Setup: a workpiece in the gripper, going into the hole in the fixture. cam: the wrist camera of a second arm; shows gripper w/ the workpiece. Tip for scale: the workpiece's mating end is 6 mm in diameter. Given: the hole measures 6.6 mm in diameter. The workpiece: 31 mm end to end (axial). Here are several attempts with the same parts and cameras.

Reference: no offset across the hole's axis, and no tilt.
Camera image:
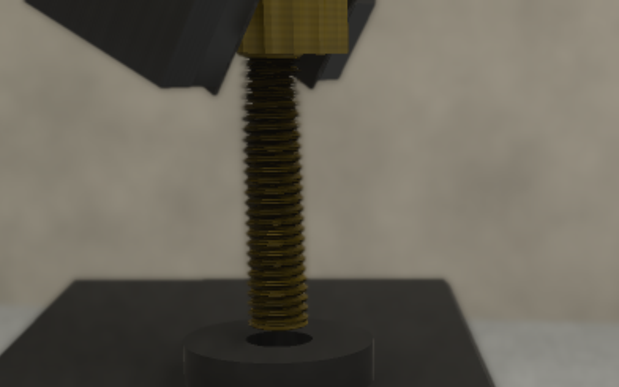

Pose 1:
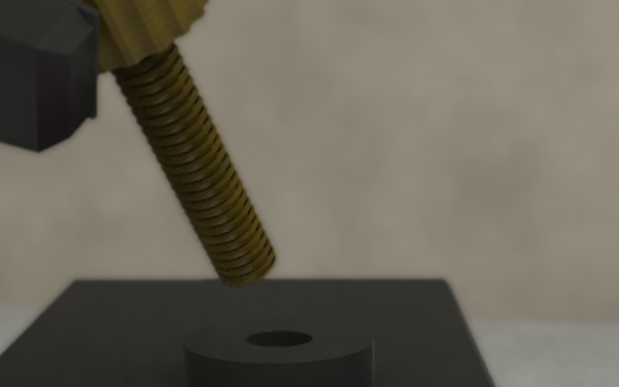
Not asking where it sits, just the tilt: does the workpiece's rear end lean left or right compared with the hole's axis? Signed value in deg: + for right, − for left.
-19.8
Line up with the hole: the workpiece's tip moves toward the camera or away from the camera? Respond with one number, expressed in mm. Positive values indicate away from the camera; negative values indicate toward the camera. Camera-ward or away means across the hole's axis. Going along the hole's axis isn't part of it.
3.0
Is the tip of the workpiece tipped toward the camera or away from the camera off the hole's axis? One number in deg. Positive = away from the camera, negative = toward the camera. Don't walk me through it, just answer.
26.2
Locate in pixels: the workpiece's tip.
(248, 267)

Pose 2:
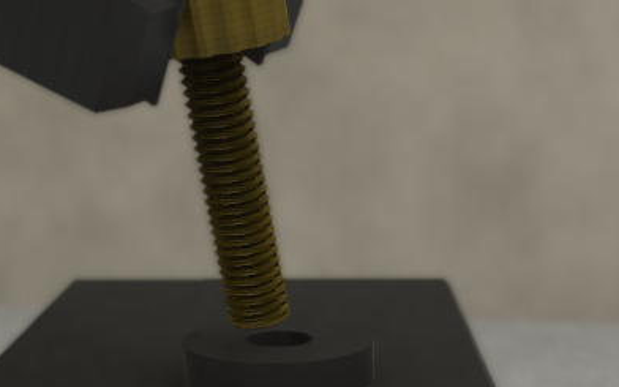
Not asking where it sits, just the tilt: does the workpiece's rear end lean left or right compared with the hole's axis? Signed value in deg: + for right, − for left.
-7.9
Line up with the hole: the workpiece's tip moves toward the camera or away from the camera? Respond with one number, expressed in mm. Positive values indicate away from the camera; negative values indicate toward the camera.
3.2
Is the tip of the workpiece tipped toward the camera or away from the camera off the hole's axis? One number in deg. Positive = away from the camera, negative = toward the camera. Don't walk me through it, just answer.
8.5
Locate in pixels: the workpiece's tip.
(259, 317)

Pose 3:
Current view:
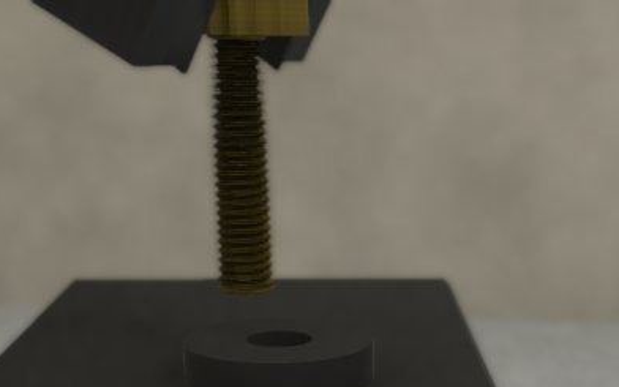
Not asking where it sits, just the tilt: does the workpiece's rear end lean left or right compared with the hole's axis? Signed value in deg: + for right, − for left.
0.0
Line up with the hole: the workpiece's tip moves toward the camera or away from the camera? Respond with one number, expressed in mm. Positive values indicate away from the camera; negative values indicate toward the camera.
-11.0
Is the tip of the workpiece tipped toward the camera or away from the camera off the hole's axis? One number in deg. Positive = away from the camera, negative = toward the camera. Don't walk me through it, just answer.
0.0
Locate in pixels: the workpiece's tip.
(246, 288)

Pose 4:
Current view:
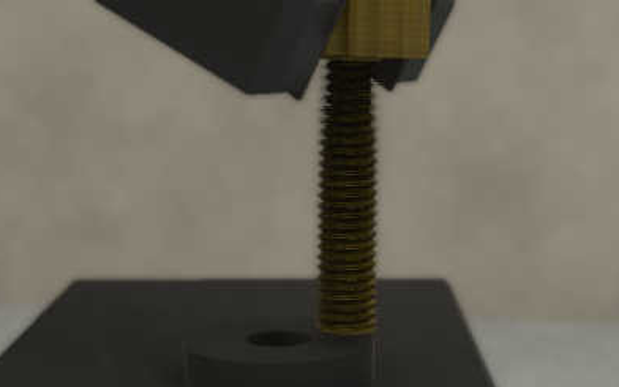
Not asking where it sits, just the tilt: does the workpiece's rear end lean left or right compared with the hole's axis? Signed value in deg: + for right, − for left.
1.6
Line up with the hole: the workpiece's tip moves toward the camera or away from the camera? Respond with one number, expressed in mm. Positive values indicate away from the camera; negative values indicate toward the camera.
1.9
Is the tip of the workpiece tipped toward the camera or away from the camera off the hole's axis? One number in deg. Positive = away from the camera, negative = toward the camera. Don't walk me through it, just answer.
-0.3
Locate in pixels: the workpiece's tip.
(346, 328)

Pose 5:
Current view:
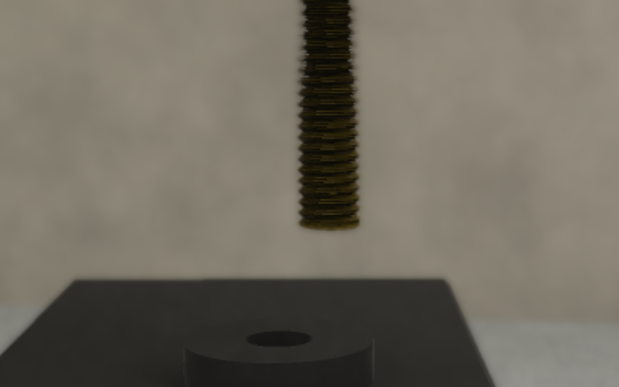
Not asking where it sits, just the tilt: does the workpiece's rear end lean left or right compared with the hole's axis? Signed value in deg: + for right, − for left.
0.6
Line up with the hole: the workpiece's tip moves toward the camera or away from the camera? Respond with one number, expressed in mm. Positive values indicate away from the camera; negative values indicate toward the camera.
3.9
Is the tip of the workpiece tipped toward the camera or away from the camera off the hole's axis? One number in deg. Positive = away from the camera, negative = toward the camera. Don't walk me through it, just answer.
1.1
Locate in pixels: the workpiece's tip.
(329, 225)

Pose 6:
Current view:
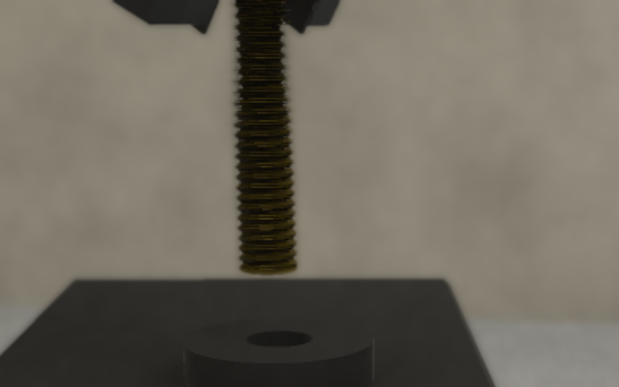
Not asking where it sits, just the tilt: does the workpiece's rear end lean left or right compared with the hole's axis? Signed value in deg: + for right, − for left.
0.0
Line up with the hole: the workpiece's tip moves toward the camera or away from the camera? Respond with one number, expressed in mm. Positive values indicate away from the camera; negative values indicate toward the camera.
-1.6
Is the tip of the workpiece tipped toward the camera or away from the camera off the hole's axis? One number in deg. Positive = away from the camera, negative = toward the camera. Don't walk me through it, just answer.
0.0
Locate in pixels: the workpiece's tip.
(268, 270)

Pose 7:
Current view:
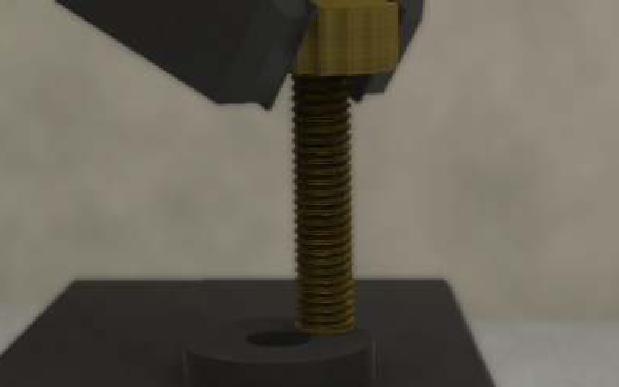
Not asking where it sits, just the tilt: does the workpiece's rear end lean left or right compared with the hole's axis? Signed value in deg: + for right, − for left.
0.0
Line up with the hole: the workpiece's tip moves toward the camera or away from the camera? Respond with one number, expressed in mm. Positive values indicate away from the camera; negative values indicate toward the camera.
-3.1
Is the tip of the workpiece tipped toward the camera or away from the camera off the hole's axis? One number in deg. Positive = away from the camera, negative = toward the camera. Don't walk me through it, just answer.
4.8
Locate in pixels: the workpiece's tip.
(325, 327)
